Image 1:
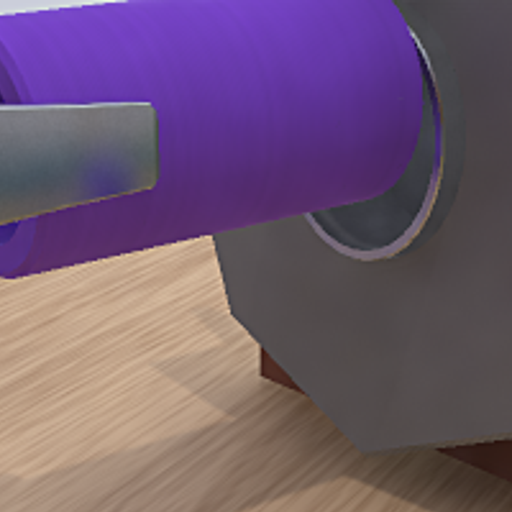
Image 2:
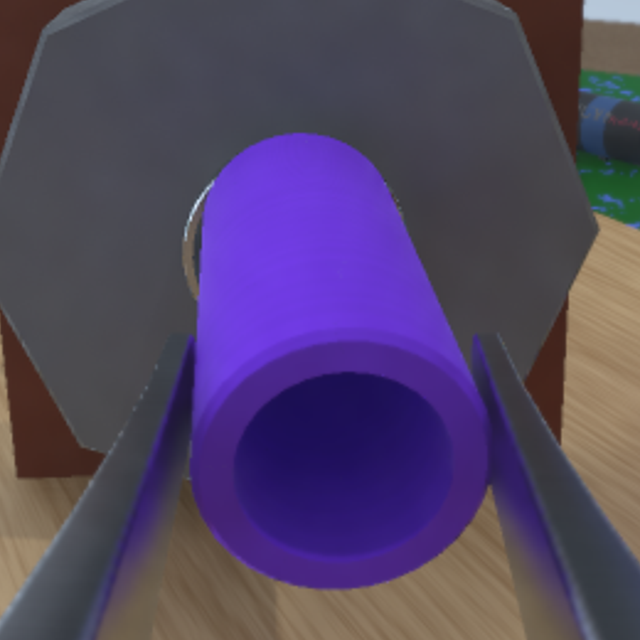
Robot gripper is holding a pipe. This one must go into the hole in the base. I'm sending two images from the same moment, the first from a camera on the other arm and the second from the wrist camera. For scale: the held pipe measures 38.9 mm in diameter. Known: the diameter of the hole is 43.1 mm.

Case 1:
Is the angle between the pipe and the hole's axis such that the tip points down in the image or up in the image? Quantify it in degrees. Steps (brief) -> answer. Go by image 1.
Tip at (348, 91)
30 mm back along its center line: (218, 113)
If it were straight, that would be at (216, 109)
The difference has a component of 4.9 px down in the image
At about 6.14 px/mm, that's 4.9 / 6.14 = 0.8 mm
Its back end leans asin(0.8 / 30) = 2° that way, so its tip points up in the image
=> up, 2°
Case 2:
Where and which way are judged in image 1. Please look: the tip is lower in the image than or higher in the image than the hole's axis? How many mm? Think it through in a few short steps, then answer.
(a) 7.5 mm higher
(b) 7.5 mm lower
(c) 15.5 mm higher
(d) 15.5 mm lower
Tip at (348, 91), hole at (355, 133)
Gap along the axis ≈ 2.3 mm
Pushed straight in, it lands at (358, 90)
Its miss has a component of 42.7 px up in the image
Scale that way ≈ 5.69 px/mm
Offset = 42.7 / 5.69 = 7.5 mm
=> a
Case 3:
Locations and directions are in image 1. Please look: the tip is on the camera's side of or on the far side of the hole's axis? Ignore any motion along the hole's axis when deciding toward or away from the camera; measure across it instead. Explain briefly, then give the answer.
Image 1: tip at (348, 91), hole at (355, 133)
Image 2: tip at (298, 224), hole at (296, 255)
Let g be the gap along the axis, d the offset away from image 1's camera, and s the offset downward in image 1
s ≈ -7.5 mm
In image 1 it looks 0.3 mm out along the axis: 0.77 g + 0.64 d + 0.01 s = 0.3
In image 2 it looks 1.2 mm across the axis (right is positive): -0.99 d + 0.11 s = 1.2
Solving: g = 2.2 mm, d = -2.0 mm
=> camera's side
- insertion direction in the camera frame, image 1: [0.81, -0.29, 0.51]
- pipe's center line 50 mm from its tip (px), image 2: (323, 356)
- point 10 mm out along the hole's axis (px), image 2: (299, 276)
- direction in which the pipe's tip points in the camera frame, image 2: [-0.05, -0.27, 0.96]
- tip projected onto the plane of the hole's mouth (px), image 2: (298, 220)
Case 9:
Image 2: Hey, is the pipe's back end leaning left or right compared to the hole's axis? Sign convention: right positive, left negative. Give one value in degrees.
1
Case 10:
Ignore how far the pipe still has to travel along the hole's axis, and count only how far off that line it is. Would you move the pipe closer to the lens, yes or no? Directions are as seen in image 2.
No
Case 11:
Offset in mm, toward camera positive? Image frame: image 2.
7.7 mm
